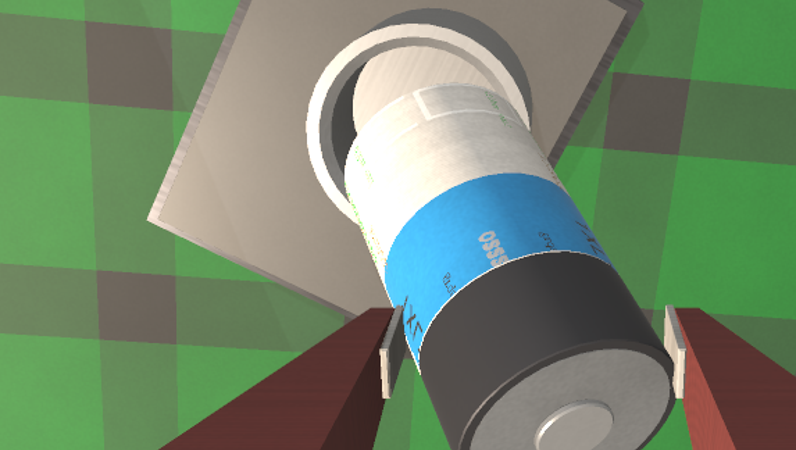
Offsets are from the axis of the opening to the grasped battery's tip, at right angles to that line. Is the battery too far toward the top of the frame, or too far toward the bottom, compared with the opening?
Too far toward the top
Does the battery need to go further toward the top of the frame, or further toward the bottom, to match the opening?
Further toward the bottom
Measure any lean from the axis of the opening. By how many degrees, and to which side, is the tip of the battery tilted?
22° to the left
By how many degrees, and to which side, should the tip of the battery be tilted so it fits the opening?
22° to the right
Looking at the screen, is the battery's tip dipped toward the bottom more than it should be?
No
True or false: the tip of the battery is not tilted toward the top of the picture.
False
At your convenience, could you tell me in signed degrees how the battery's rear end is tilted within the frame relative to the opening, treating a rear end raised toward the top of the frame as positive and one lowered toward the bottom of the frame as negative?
-24°
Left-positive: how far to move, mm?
6.2 mm
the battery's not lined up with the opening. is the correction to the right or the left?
to the left
